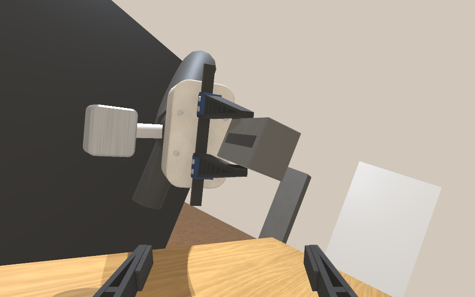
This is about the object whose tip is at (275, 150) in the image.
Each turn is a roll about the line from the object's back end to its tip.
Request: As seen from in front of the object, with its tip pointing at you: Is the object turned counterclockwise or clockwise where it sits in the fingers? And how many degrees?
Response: clockwise, 17.4 deg
